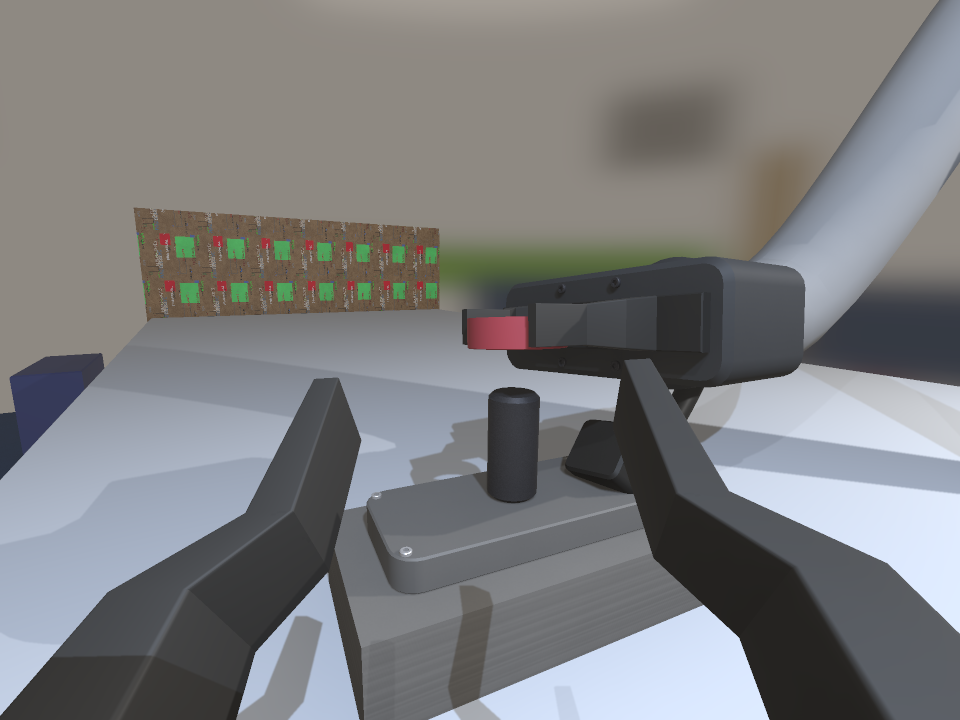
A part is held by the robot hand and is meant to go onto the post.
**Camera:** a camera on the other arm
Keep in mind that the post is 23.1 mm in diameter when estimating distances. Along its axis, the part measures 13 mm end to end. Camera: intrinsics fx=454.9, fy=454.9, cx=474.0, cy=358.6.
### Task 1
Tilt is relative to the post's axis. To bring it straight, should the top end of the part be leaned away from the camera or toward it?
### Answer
Lean it 6 degrees toward the camera.
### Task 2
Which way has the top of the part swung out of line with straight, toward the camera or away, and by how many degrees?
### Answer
Away from the camera, 6°
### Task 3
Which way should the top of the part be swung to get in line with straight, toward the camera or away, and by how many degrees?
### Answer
Toward the camera, 6°
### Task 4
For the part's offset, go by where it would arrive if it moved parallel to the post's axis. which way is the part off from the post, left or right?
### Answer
right
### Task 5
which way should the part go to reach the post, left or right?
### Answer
left
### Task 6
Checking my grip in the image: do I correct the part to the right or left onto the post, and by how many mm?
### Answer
Left, 0.8 mm
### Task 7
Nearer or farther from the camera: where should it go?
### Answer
farther
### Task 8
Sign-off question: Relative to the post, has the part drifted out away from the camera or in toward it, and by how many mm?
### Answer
In toward the camera, 3.0 mm
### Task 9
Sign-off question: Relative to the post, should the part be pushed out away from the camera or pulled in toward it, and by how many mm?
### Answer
Out away from the camera, 3.0 mm
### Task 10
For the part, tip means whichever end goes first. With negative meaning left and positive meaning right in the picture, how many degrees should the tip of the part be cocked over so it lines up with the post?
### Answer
-2°
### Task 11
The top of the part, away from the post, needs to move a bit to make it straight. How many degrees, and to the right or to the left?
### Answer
2° to the right
